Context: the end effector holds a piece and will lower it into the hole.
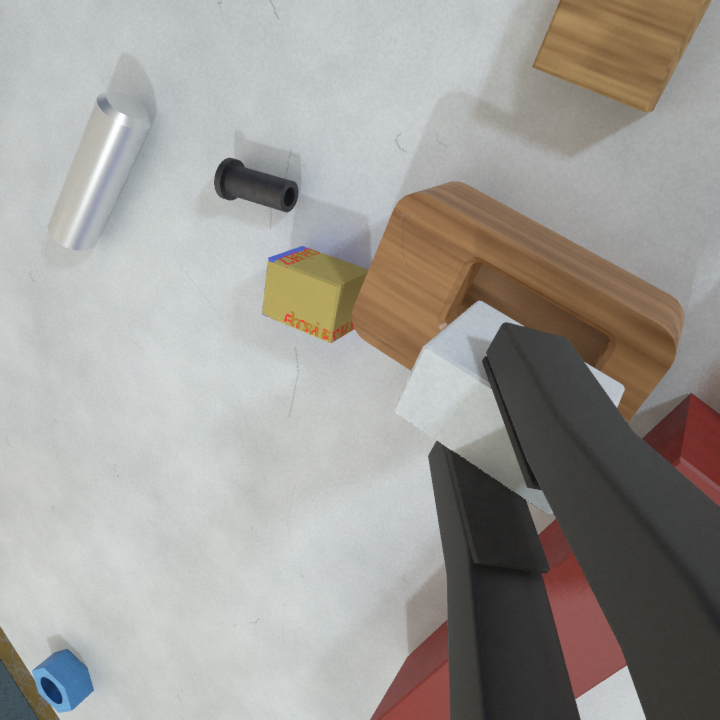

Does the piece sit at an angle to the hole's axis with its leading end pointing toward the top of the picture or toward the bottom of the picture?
up

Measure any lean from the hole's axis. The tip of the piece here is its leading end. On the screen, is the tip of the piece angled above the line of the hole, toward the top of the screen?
Yes

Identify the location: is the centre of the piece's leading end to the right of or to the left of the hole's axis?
right

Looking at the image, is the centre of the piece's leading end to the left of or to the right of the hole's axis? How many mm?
5.9 mm right

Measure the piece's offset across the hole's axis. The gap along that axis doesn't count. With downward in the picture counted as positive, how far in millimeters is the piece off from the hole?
+2.4 mm
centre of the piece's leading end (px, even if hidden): [531, 371]
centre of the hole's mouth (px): [521, 332]
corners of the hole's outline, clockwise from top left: [472, 260], [612, 341], [569, 403], [440, 324]
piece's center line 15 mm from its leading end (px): [505, 406]
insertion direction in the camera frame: [0.48, -0.33, 0.81]
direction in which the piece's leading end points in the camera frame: [0.49, -0.36, 0.79]
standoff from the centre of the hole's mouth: 13.5 mm
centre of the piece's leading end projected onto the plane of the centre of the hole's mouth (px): [548, 348]
